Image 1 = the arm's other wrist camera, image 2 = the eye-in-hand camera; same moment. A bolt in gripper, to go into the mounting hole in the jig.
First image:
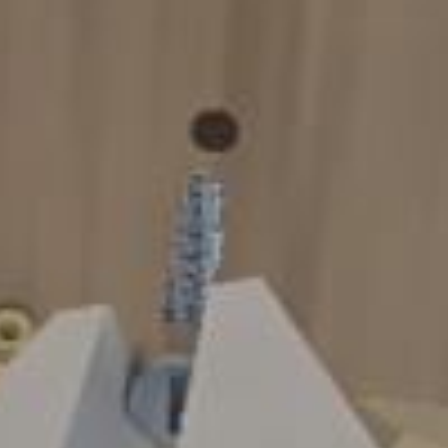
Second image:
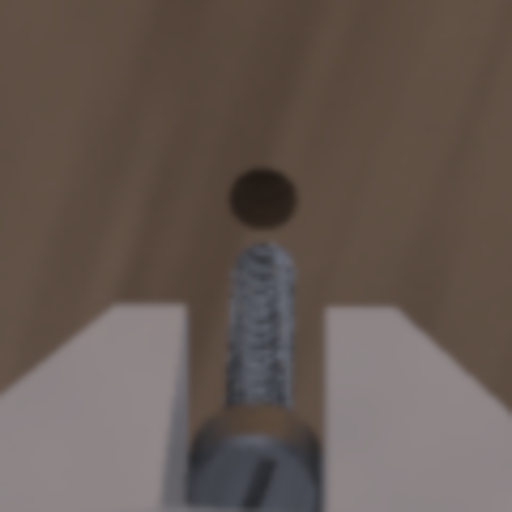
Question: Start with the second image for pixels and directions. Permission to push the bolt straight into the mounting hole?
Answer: Yes. It's lined up and straight, so push it straight in.
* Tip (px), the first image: [203, 190]
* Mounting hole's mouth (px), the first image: [214, 131]
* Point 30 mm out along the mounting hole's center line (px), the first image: [188, 332]
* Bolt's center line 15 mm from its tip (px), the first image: [190, 294]
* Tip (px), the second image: [264, 268]
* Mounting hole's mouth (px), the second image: [263, 199]
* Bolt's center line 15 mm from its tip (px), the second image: [259, 383]
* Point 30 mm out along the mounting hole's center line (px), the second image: [252, 423]
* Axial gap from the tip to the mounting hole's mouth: 0.010 m
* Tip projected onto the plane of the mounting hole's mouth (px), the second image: [267, 200]
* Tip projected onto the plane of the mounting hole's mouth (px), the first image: [211, 131]
